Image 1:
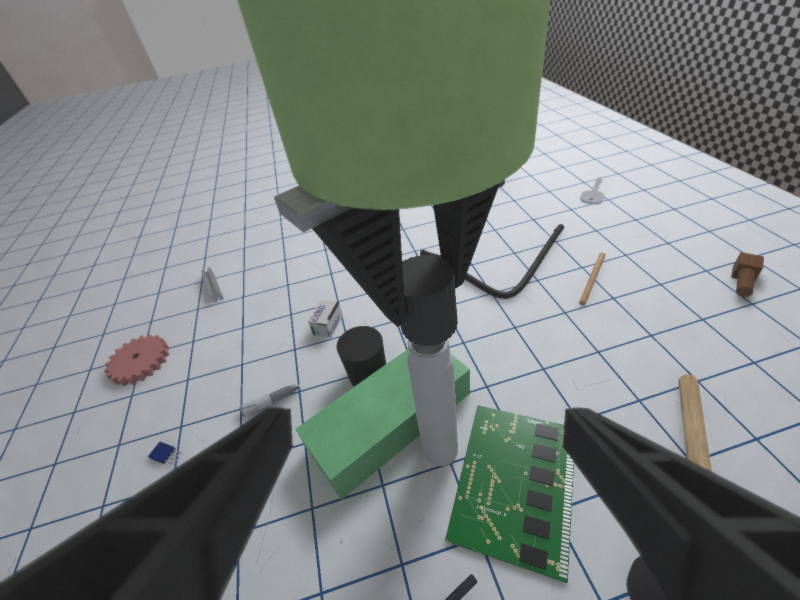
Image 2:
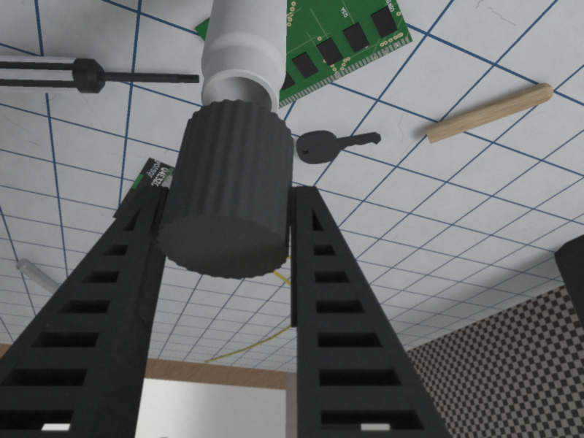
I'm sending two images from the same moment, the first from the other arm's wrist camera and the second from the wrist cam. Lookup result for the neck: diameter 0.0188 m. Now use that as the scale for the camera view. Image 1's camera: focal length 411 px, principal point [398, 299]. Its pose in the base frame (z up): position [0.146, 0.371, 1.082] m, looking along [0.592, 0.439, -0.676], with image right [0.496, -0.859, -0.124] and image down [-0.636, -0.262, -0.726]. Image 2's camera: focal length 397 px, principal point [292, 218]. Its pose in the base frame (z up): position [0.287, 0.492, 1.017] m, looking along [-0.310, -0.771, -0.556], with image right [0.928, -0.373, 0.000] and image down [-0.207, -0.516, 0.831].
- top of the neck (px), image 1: [428, 341]
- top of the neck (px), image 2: [240, 103]
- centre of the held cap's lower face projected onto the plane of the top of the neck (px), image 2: [243, 107]
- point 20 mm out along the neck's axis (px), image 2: [233, 166]

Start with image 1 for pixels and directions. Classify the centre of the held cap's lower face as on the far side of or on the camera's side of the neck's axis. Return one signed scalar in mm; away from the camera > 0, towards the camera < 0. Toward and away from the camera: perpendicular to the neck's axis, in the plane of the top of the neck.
-0.5
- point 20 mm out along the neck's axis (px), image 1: [424, 310]
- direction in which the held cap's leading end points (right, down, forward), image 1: [0.15, 0.71, 0.69]
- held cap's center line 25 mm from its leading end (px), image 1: [422, 281]
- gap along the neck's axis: 12.0 mm

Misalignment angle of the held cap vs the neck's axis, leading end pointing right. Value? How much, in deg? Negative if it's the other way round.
2

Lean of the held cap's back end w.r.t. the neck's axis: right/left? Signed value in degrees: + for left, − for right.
2

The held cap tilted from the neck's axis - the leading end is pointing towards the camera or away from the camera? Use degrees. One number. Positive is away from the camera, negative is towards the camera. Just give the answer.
1
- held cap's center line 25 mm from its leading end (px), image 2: [225, 236]
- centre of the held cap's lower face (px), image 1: [429, 323]
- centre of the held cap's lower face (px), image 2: [240, 142]
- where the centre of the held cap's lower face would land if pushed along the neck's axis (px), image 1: [430, 341]
